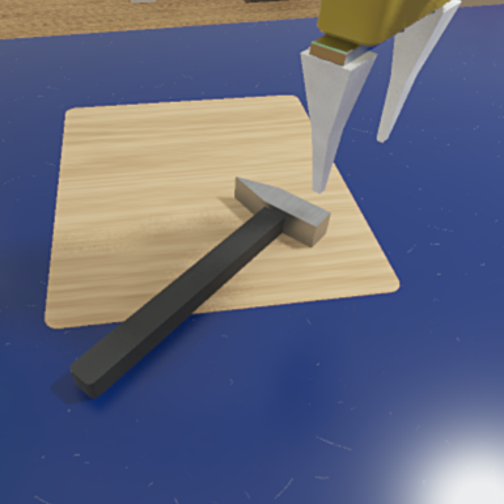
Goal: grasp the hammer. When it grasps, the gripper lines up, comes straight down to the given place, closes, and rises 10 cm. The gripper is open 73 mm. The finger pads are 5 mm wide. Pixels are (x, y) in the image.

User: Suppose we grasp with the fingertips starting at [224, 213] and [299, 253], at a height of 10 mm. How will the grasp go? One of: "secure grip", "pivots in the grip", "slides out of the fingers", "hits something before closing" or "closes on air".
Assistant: secure grip
